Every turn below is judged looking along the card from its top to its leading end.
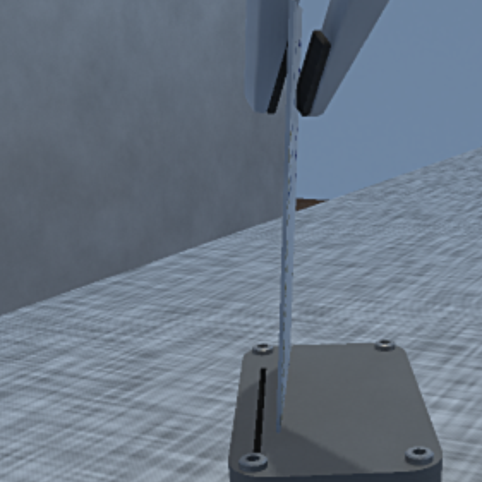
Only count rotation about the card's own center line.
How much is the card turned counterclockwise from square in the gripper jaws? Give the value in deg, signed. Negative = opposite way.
-30.6

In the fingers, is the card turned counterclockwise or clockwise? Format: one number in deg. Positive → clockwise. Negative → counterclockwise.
30.6
